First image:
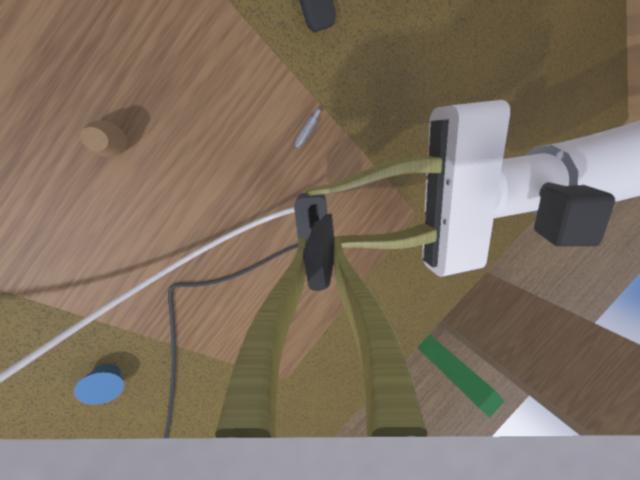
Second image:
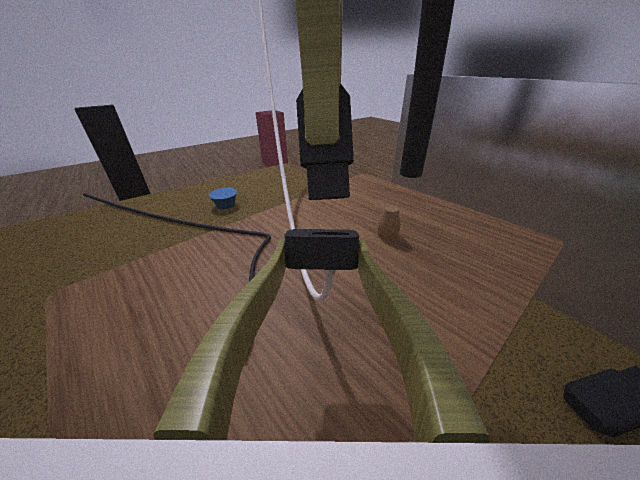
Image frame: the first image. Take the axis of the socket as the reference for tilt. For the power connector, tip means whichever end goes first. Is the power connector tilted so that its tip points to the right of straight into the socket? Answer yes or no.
yes
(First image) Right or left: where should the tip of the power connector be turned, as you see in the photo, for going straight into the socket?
left
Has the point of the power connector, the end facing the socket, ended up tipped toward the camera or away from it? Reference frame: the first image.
Toward the camera
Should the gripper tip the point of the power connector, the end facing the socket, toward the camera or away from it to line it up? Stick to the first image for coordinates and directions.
Away from it
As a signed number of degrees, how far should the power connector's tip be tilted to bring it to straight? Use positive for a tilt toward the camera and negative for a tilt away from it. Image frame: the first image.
-5°
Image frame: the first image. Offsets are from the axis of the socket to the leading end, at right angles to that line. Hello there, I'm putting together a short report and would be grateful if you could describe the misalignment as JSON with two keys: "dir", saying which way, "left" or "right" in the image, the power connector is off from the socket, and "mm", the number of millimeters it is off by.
{"dir": "right", "mm": 10.4}
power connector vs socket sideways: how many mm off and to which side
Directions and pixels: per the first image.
10.4 mm, right
